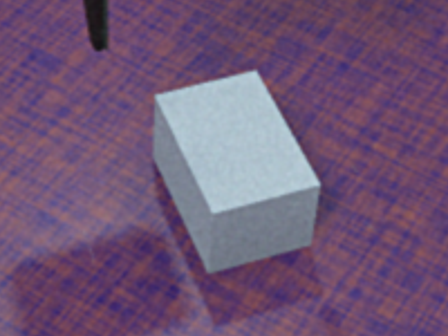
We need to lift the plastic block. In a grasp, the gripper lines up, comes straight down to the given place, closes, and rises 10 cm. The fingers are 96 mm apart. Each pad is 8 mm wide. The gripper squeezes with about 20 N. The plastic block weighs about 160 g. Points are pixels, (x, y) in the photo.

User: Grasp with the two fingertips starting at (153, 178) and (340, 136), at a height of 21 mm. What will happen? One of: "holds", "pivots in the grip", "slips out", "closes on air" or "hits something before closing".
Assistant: holds
